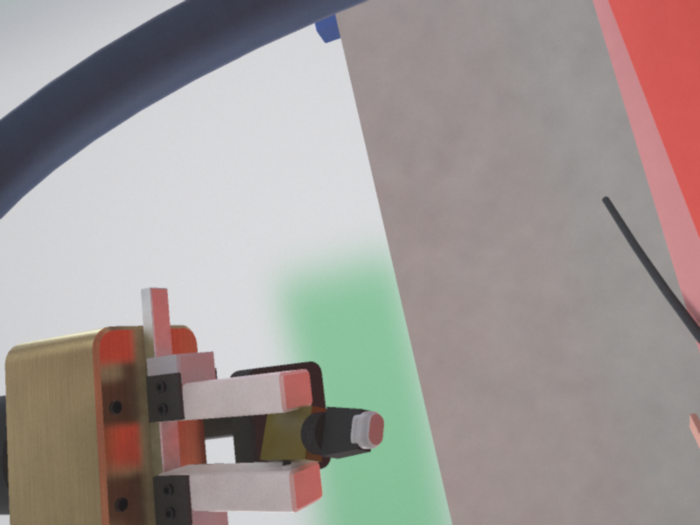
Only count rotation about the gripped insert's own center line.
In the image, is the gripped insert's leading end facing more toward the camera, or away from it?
toward
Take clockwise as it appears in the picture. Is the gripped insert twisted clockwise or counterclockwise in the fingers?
clockwise
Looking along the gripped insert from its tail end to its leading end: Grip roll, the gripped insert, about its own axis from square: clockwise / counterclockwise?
counterclockwise
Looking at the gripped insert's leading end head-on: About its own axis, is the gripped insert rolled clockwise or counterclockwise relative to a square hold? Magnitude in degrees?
clockwise, 19 degrees
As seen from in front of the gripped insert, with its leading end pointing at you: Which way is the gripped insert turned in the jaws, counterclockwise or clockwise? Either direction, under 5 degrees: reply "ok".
clockwise
